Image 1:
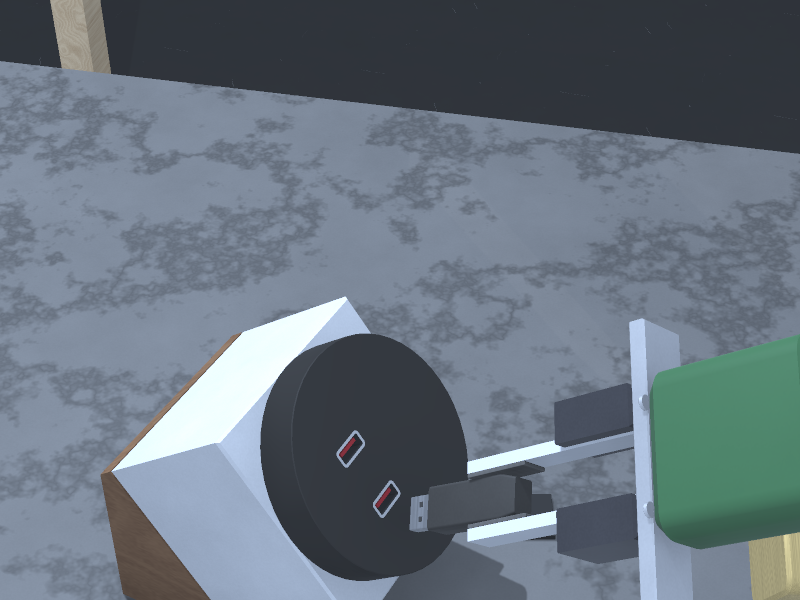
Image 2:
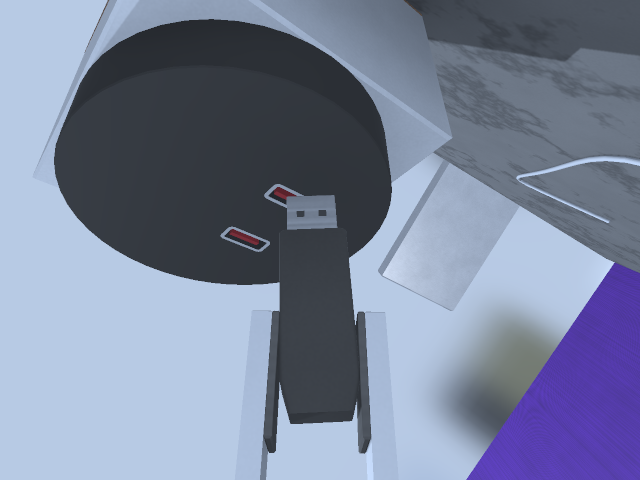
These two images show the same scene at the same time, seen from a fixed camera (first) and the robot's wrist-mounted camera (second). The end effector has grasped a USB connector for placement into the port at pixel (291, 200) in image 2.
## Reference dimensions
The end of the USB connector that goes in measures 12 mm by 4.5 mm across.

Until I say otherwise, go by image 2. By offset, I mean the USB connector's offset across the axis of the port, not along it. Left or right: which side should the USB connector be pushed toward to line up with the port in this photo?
left

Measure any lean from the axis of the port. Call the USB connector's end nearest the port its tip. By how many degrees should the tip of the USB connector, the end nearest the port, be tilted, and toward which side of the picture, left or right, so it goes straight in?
2° to the right

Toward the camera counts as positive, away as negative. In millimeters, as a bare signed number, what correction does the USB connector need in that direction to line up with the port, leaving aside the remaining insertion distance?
-7.8

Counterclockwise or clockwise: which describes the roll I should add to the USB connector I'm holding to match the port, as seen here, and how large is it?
Clockwise, 38°.

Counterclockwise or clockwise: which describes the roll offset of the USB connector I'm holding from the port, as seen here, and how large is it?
Counterclockwise, 38°.
